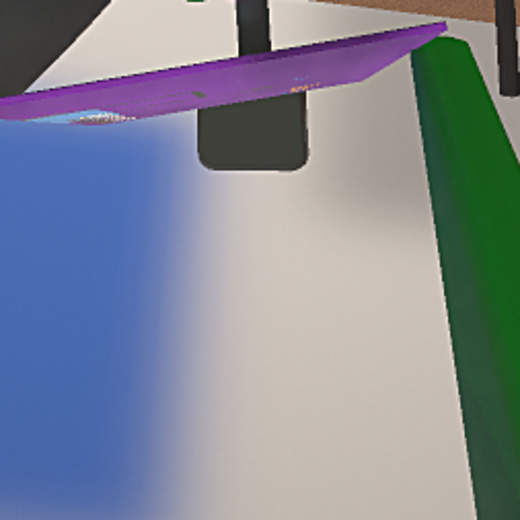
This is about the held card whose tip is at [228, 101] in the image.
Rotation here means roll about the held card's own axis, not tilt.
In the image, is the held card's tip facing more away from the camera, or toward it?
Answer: away

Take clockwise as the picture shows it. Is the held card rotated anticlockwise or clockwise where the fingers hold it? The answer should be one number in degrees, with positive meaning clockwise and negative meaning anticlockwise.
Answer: -10.4

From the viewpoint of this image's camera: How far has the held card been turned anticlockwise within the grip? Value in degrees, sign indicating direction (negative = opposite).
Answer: +10.4

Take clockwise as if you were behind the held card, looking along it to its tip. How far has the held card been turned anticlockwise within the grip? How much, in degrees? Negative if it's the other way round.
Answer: +10.4
